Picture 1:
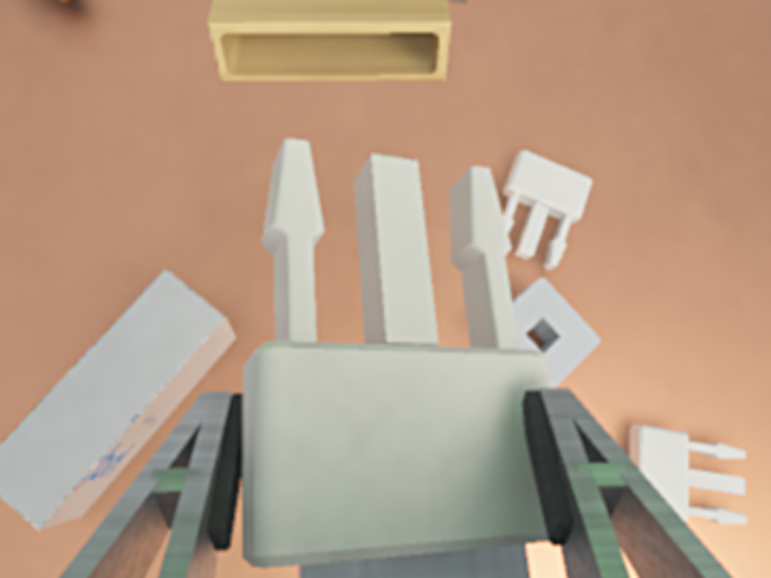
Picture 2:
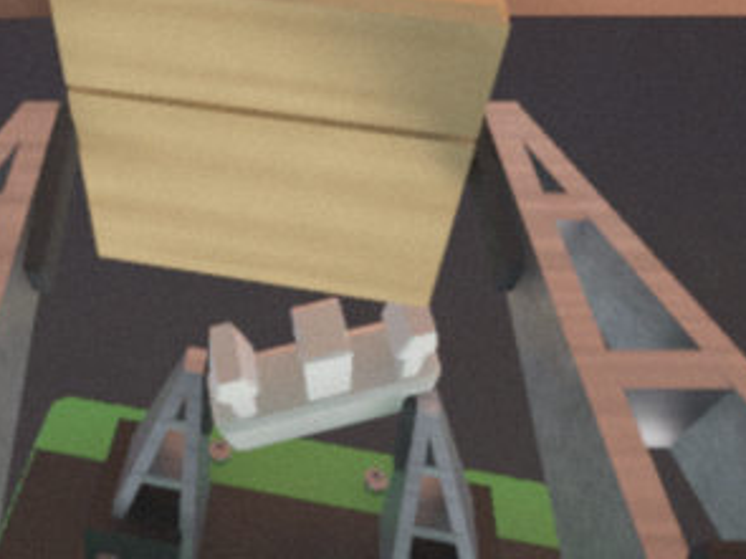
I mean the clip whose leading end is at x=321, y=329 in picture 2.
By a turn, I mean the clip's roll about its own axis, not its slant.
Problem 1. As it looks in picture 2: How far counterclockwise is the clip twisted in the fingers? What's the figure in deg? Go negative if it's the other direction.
20

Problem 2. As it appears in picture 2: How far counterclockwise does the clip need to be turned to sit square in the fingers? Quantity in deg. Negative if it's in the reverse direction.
-20

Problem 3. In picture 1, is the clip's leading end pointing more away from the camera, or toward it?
away

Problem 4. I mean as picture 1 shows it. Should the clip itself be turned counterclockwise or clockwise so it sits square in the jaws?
counterclockwise
